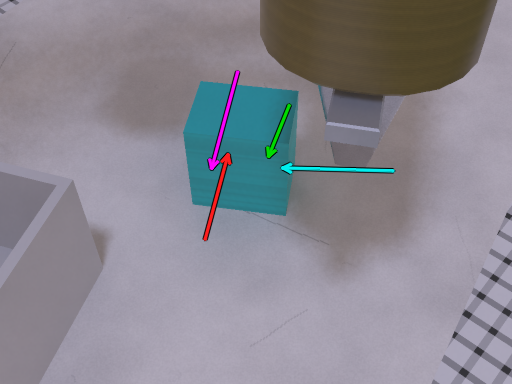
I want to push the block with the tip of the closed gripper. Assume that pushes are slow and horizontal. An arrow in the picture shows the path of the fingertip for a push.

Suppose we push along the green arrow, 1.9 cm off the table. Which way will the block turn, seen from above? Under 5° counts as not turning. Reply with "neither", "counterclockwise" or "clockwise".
clockwise
